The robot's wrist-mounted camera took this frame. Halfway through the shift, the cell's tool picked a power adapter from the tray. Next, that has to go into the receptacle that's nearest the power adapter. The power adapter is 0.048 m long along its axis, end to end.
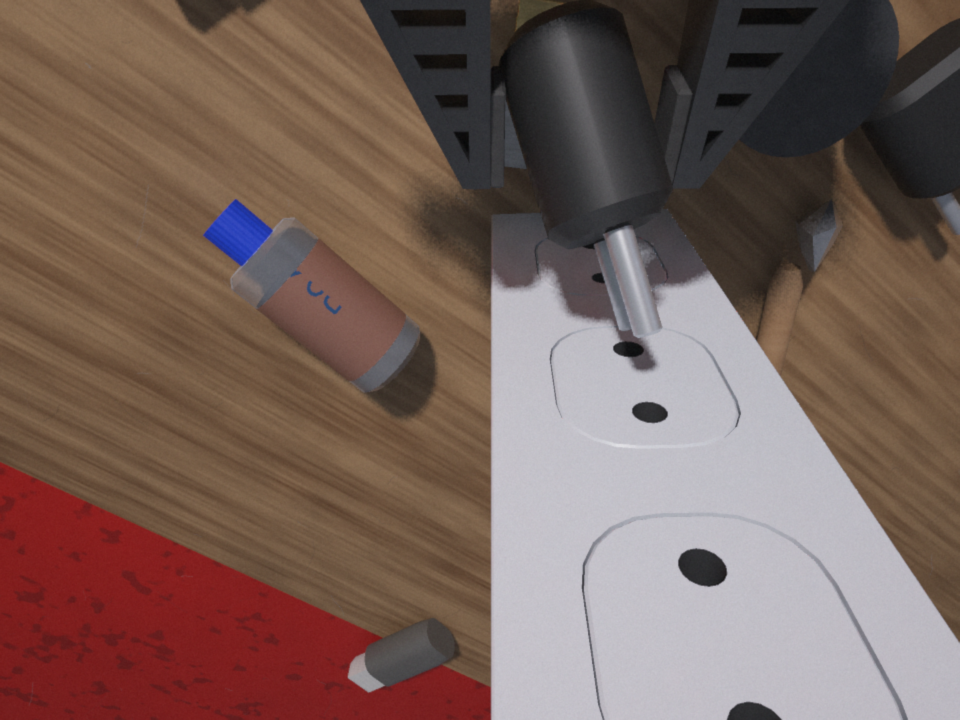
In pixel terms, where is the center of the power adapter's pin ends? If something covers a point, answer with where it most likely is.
(639, 331)
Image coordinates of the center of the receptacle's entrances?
(638, 378)
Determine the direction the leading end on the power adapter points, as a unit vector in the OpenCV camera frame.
[0.30, 0.95, 0.07]
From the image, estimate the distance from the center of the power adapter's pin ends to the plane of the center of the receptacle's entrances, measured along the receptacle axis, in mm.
8.7 mm
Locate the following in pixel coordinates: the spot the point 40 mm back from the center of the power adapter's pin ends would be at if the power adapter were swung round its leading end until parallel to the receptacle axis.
(668, 67)
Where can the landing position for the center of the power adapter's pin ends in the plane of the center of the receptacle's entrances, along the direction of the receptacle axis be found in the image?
(634, 374)
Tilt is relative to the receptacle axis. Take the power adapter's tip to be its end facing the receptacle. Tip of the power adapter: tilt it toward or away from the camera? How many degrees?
Away, 24°
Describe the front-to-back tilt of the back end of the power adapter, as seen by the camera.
Leaning away from the camera
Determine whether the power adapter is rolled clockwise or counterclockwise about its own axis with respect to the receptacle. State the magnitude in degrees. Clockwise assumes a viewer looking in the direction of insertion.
0°
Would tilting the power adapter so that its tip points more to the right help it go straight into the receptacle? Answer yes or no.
no
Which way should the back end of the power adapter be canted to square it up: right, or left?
It should be canted right.
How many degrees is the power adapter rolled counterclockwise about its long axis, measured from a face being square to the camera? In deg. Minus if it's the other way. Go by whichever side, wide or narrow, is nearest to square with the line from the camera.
+7
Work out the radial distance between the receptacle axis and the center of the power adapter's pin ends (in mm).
1.1 mm
